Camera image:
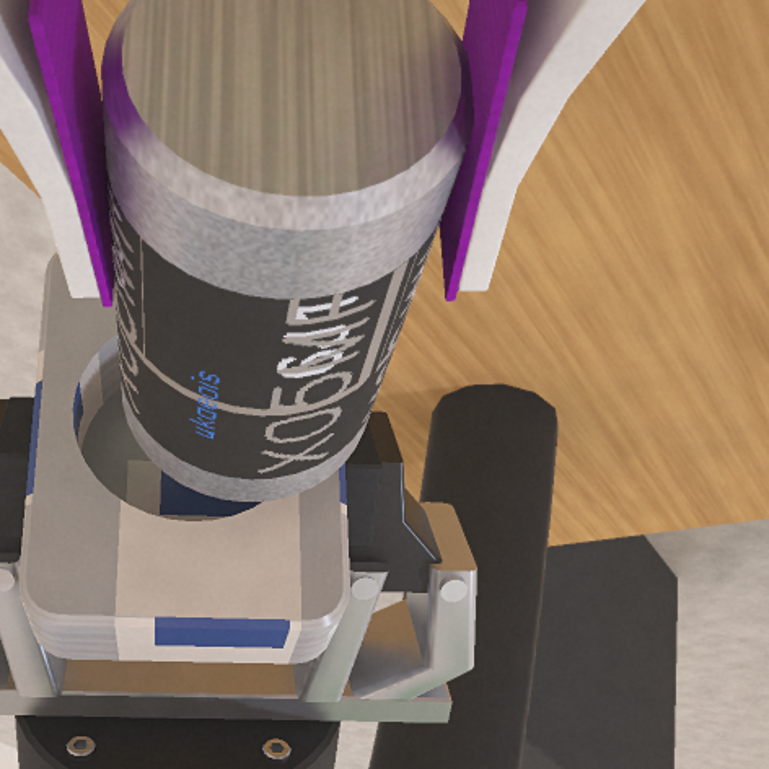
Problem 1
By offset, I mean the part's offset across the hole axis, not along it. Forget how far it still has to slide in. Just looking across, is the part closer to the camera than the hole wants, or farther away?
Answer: closer

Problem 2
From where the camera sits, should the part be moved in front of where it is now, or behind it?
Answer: behind

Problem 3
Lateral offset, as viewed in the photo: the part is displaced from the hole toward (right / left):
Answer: Right
